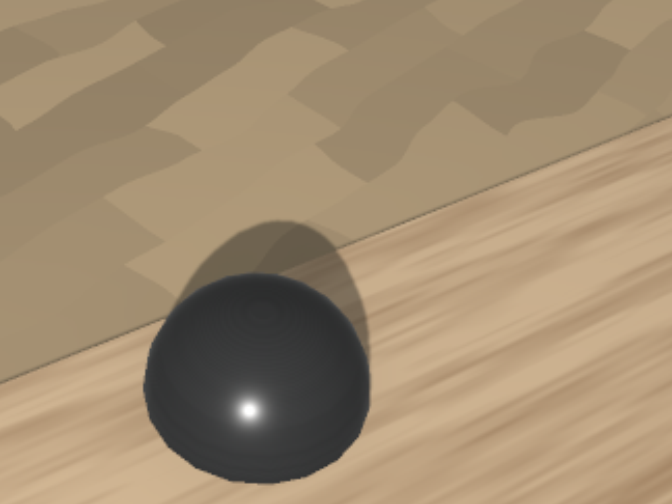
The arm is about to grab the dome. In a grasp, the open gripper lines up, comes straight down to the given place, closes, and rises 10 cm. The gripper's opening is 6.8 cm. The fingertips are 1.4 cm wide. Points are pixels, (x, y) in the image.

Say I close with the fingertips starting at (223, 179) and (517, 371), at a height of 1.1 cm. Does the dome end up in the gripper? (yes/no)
no
